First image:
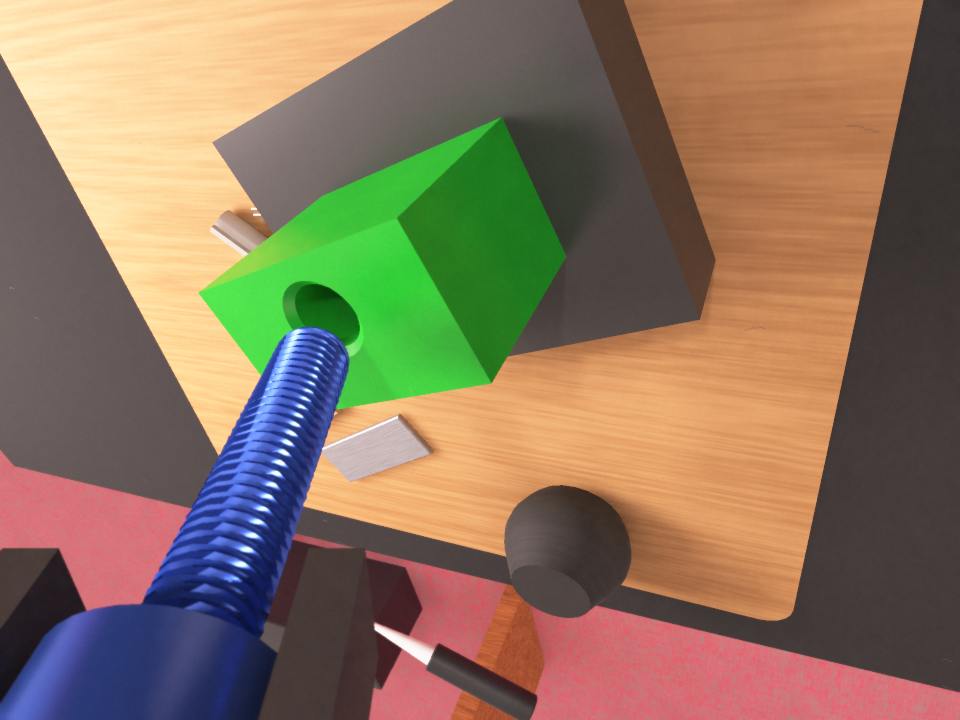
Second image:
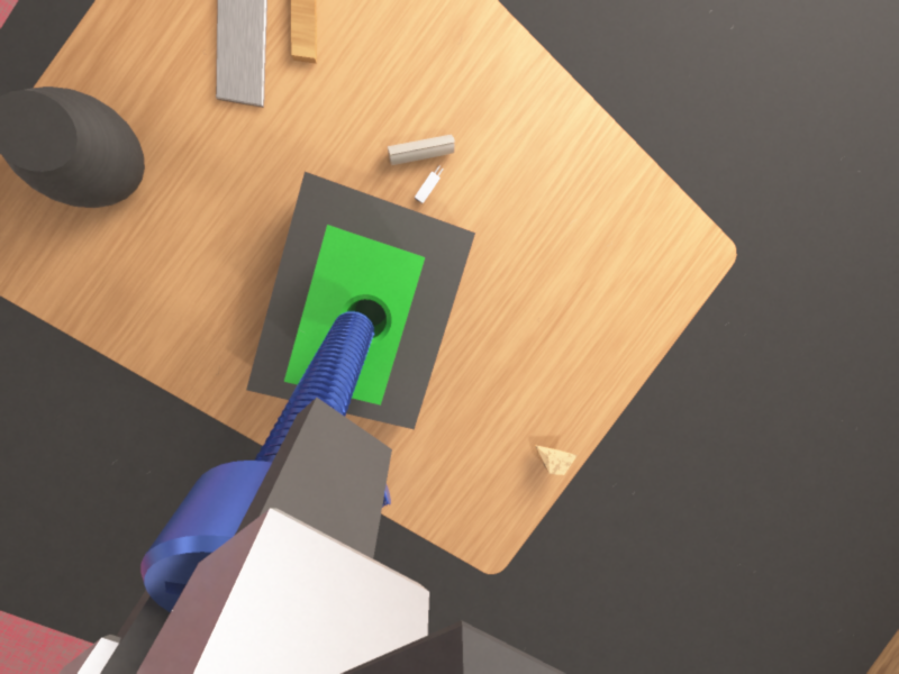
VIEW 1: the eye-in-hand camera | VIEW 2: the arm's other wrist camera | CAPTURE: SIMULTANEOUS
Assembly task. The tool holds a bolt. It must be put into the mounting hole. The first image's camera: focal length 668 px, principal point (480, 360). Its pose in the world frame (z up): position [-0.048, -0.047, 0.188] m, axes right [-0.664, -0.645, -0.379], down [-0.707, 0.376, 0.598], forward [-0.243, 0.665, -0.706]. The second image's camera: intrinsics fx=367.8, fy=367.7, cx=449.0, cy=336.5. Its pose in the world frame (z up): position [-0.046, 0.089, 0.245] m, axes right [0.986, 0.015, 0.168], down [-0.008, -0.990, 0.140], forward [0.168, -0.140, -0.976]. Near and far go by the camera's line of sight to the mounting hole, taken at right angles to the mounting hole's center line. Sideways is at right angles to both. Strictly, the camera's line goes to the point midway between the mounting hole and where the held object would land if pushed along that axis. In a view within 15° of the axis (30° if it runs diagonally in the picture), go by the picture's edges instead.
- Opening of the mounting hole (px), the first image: (322, 320)
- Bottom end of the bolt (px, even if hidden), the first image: (314, 357)
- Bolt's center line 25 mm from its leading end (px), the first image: (284, 425)
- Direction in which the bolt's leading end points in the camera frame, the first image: [0.00, -0.51, 0.86]
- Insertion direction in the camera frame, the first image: [0.38, -0.60, 0.71]
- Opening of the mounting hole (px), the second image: (365, 319)
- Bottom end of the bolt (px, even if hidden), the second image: (354, 328)
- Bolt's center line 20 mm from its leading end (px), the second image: (340, 357)
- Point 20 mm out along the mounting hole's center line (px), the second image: (362, 325)
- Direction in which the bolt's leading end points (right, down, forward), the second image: [0.00, -0.51, 0.86]
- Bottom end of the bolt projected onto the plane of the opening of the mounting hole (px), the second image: (356, 325)
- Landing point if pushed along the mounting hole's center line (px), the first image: (340, 329)
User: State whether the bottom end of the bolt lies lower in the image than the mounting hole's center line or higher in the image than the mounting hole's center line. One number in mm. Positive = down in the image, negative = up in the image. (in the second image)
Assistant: 2
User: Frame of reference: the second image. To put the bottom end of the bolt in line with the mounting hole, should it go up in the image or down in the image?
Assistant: Up
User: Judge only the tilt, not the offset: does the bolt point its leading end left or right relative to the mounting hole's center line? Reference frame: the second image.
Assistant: Right
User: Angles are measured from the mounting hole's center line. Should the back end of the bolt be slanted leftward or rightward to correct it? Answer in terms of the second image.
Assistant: It should be slanted rightward.
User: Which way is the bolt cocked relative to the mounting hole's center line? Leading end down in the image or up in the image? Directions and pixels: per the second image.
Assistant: Up
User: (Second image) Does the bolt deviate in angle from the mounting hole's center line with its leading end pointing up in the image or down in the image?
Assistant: Up
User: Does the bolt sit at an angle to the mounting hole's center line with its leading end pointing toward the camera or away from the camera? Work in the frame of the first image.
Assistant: Away
